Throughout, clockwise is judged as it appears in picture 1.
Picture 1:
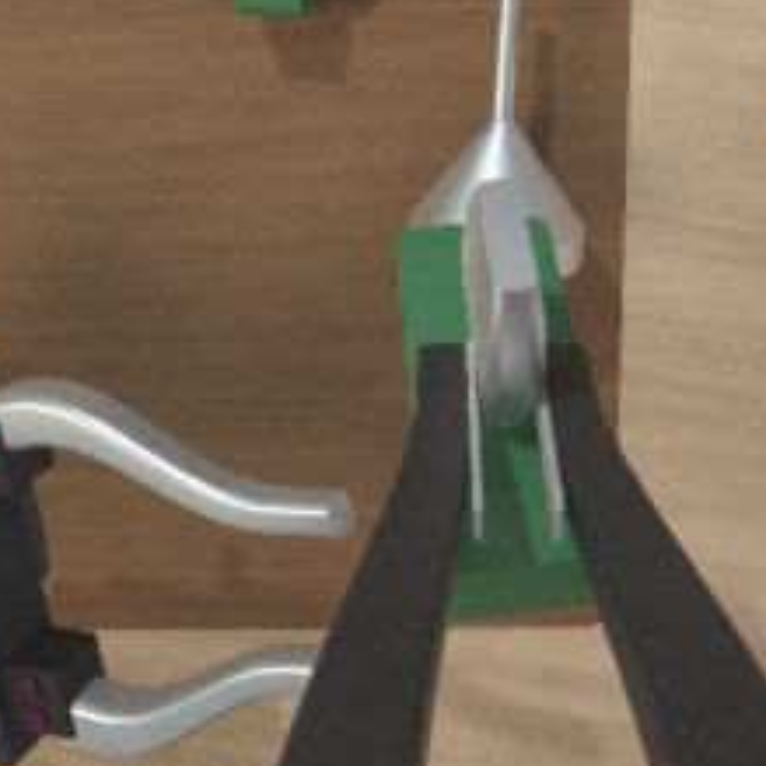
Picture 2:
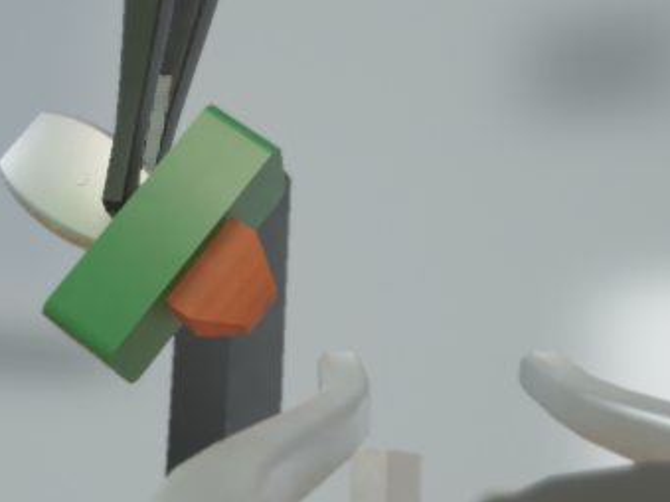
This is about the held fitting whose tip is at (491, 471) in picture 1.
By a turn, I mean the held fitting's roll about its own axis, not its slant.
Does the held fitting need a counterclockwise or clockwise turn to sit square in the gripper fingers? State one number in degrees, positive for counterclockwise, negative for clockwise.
-6.9
